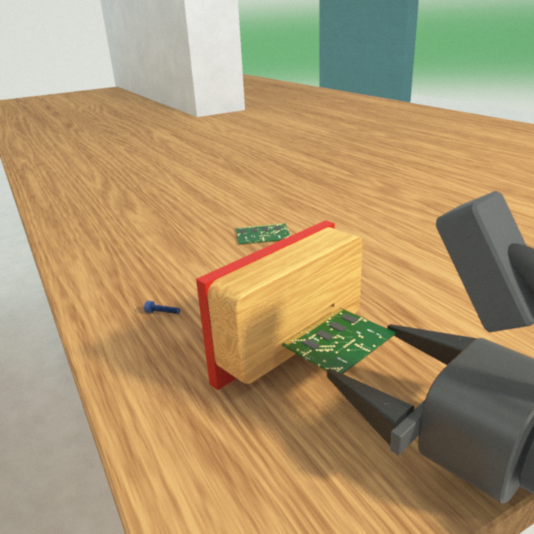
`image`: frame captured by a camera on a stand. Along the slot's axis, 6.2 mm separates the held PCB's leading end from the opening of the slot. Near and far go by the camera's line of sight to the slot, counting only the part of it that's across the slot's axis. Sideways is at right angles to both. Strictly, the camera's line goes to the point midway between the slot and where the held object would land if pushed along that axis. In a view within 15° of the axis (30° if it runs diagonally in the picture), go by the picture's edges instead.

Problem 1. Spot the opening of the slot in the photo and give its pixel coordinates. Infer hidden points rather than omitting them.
(305, 322)
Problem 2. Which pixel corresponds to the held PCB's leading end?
(312, 325)
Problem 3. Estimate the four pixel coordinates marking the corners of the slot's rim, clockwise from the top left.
(274, 339), (334, 302), (334, 307), (274, 344)
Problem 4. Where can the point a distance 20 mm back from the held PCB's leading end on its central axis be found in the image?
(334, 336)
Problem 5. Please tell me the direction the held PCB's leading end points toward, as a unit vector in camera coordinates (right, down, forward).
[-0.69, -0.30, 0.66]
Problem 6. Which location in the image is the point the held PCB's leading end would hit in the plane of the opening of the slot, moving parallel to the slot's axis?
(305, 322)
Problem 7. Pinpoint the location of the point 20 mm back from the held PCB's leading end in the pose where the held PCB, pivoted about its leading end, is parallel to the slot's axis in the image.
(334, 336)
